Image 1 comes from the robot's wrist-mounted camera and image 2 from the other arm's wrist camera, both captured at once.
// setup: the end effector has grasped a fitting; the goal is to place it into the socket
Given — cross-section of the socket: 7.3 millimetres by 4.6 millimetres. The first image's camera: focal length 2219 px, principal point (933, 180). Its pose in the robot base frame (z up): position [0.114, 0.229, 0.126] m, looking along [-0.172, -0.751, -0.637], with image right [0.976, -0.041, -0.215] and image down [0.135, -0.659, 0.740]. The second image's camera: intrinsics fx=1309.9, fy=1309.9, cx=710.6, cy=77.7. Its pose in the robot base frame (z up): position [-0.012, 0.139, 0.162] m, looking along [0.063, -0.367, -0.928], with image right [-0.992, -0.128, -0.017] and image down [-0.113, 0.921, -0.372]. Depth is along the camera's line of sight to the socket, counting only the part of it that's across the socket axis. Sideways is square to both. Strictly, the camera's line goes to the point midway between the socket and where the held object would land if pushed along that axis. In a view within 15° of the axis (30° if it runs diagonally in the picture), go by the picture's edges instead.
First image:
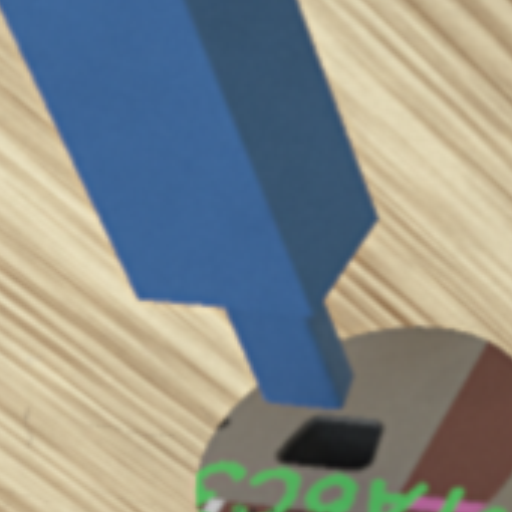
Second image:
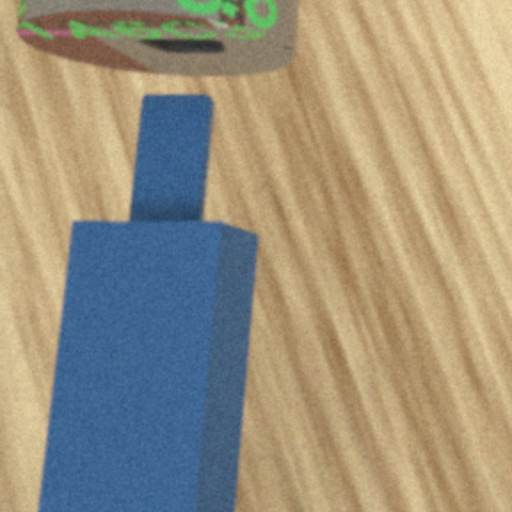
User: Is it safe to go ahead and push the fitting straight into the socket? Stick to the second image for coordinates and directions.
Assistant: Yes. It's lined up and straight, so push it straight in.
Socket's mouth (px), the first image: (333, 442)
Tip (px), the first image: (314, 389)
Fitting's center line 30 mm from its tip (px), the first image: (171, 49)
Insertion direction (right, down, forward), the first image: [0.13, 0.77, 0.62]
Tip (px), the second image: (182, 98)
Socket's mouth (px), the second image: (186, 46)
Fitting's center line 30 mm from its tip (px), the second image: (149, 422)
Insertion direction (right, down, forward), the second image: [0.00, -0.97, 0.23]
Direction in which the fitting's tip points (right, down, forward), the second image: [0.01, -0.97, 0.23]
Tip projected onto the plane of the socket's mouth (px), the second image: (187, 46)
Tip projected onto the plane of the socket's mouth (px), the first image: (335, 438)
